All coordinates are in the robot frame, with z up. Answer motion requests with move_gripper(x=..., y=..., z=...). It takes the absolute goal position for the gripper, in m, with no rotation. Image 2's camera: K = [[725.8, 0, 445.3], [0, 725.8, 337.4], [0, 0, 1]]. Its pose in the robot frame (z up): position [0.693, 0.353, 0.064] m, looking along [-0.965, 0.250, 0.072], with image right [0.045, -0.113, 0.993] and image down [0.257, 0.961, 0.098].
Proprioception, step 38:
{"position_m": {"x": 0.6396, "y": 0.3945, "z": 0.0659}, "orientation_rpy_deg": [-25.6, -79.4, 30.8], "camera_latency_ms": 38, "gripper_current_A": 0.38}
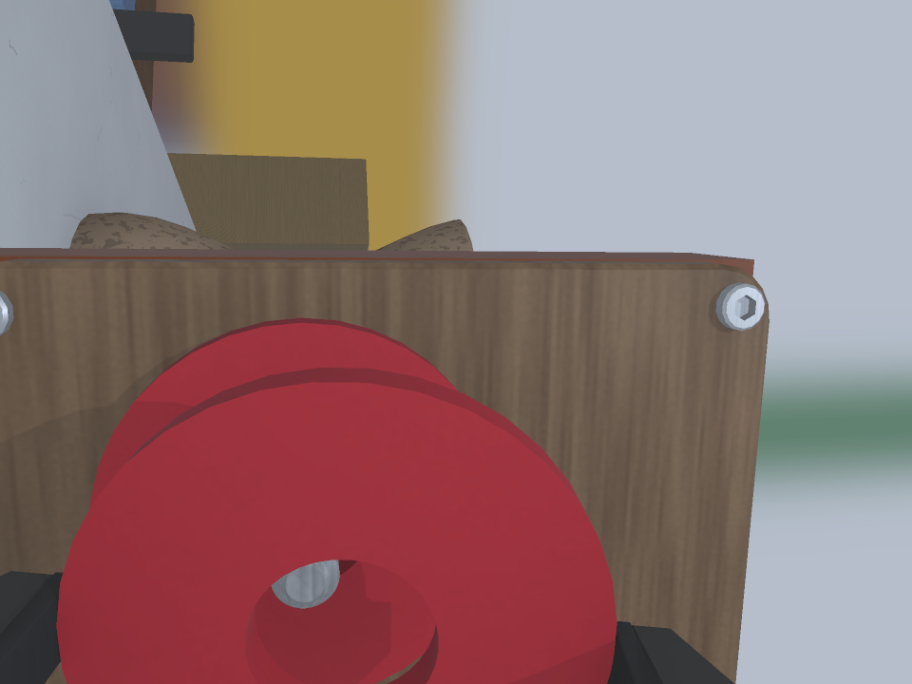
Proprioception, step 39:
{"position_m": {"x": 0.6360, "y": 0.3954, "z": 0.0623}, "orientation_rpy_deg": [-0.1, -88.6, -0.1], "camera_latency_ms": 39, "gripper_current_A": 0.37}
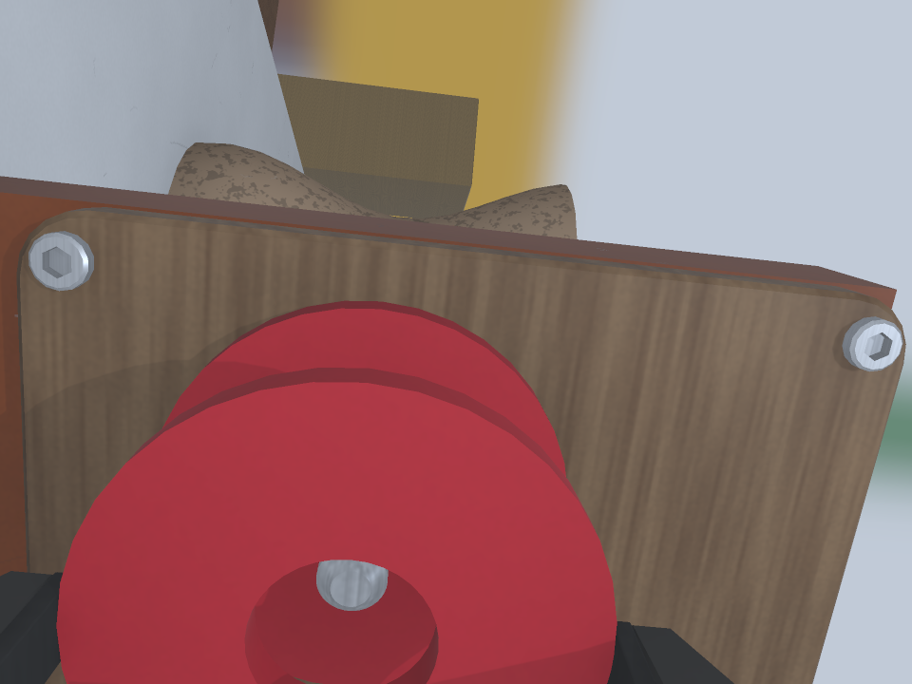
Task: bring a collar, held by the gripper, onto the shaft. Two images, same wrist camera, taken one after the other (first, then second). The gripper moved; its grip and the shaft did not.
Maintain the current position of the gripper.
move_gripper(x=0.6360, y=0.3954, z=0.0623)
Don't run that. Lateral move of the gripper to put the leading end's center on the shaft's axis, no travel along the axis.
move_gripper(x=0.6360, y=0.3943, z=0.0624)
